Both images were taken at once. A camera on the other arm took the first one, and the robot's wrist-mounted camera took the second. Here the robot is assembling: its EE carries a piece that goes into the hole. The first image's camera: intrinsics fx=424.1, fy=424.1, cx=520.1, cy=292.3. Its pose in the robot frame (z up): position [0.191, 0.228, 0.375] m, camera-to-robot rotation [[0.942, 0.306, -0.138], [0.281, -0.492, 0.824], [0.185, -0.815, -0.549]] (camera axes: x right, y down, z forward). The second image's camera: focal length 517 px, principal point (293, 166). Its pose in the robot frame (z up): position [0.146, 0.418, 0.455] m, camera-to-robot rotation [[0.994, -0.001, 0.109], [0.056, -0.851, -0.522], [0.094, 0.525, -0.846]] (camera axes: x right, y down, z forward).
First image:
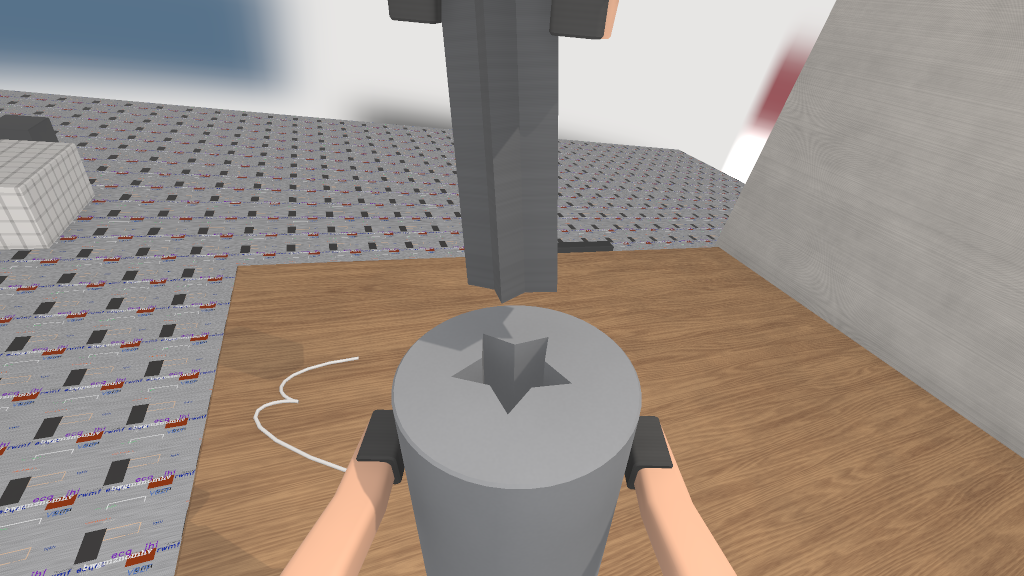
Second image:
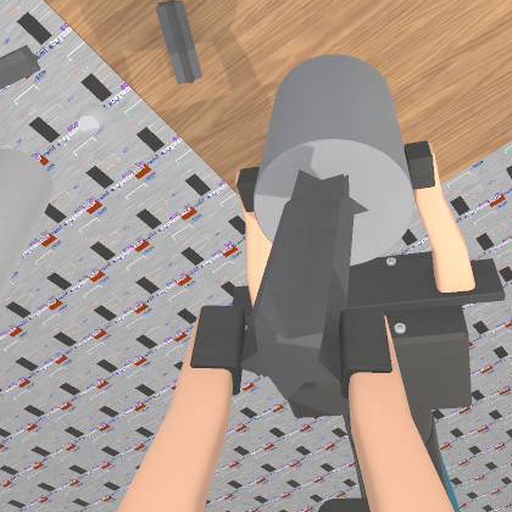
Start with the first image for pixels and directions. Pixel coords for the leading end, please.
(515, 281)
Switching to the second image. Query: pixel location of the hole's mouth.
(328, 204)
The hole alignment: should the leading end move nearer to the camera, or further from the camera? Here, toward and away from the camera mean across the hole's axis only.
further
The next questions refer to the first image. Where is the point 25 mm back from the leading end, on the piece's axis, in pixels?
(511, 184)
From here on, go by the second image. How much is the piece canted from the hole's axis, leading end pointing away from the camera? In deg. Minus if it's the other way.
6
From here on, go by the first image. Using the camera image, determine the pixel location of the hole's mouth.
(512, 366)
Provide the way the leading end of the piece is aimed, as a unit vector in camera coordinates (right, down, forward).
[0.03, 0.89, 0.45]
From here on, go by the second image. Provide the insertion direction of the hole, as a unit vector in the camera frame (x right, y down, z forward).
[0.07, -0.55, 0.83]
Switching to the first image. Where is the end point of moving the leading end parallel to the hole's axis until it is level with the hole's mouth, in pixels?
(514, 329)
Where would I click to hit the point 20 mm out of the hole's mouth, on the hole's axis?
(513, 300)
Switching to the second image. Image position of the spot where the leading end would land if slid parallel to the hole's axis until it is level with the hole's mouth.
(321, 171)
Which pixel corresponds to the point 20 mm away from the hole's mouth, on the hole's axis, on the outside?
(327, 240)
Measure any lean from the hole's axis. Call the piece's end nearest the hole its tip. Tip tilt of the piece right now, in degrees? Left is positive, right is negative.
-5°
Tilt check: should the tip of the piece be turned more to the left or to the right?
left
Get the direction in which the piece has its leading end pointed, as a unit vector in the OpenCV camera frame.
[0.15, -0.46, 0.88]
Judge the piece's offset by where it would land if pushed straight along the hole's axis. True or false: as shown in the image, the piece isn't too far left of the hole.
False
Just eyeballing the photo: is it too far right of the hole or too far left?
It's too far left.
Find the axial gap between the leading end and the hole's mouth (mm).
16
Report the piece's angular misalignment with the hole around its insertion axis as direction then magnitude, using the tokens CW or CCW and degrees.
CW 11
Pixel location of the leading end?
(320, 197)
